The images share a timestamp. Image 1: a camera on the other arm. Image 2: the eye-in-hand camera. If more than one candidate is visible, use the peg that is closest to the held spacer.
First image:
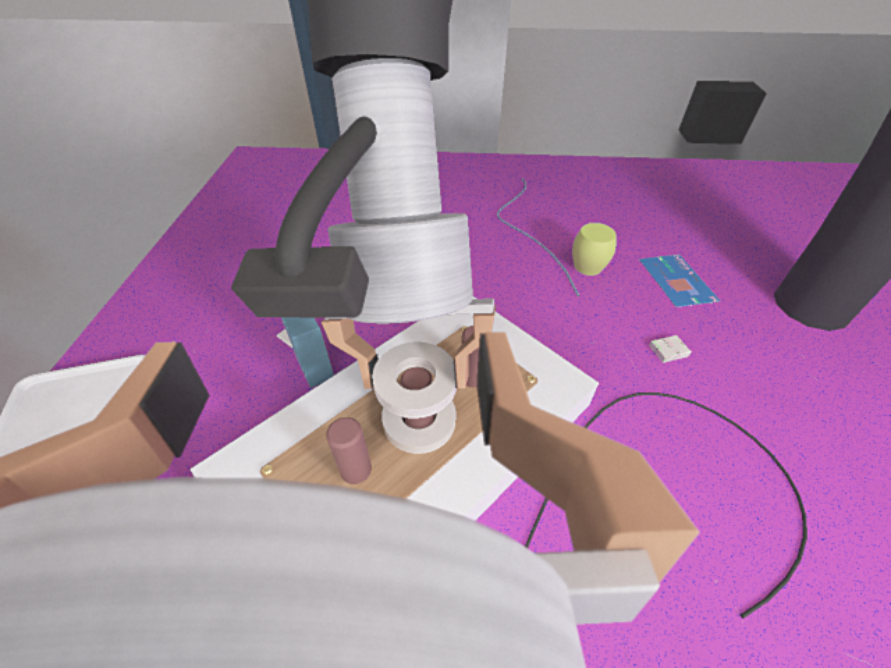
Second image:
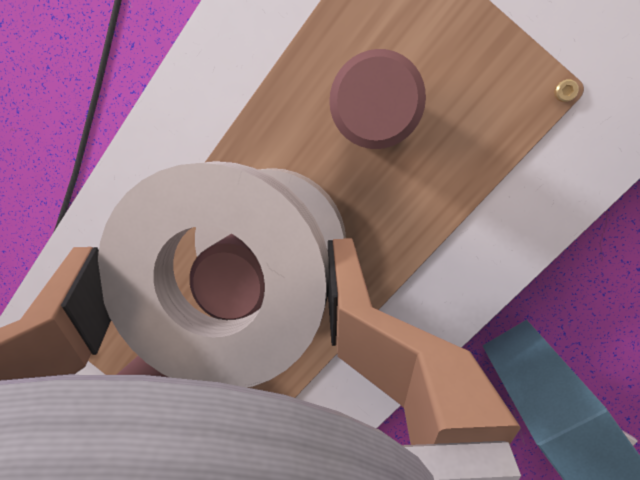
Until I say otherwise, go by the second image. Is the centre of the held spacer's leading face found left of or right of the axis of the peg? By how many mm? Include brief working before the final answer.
Leading end at (223, 270), peg at (226, 286)
Gap along the axis ≈ 0.2 mm
Pushed straight on, it lands at (223, 270)
Its miss has a component of 1.8 px left
Scale that way ≈ 3.67 px/mm
Offset = 1.8 / 3.67 = 0.5 mm
Answer: 0.5 mm left
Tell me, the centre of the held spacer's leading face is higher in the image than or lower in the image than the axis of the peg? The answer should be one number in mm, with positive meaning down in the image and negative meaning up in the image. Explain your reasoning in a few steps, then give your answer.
Leading end at (223, 270), peg at (226, 286)
Gap along the axis ≈ 0.2 mm
Pushed straight on, it lands at (223, 270)
Its miss has a component of 15.4 px up in the image
Scale that way ≈ 3.64 px/mm
Offset = 15.4 / 3.64 = 4.2 mm
Answer: -4.2
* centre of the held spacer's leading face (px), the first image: (415, 382)
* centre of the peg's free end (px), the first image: (416, 377)
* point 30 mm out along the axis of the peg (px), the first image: (414, 349)
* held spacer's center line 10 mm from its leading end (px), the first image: (415, 373)
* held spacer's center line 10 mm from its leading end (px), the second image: (208, 282)
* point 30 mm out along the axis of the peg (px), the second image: (173, 335)
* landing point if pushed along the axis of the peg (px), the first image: (415, 382)
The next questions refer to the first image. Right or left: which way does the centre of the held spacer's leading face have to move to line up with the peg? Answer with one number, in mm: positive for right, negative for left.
0.5
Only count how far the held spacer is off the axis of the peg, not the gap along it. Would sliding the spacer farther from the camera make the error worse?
No
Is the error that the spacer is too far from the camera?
No
